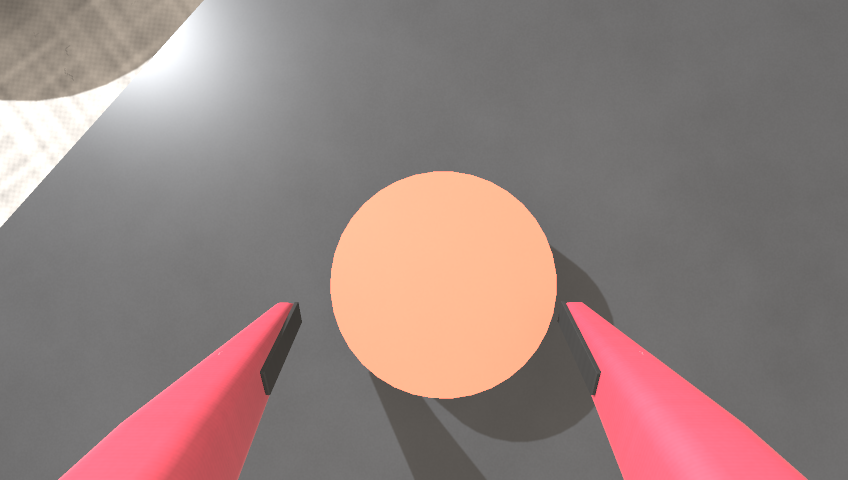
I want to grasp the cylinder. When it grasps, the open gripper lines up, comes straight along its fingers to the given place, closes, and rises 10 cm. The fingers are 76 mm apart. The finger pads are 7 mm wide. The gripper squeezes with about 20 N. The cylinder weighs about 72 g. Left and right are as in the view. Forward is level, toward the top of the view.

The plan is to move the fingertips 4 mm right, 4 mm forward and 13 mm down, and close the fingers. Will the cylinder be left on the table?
No.

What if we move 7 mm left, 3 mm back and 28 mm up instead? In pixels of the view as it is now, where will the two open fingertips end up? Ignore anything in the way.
(230, 338) and (566, 337)

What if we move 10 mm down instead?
(309, 308) and (549, 307)

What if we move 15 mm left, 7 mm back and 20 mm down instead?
(274, 326) and (495, 326)

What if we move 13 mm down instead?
(312, 306) and (545, 306)
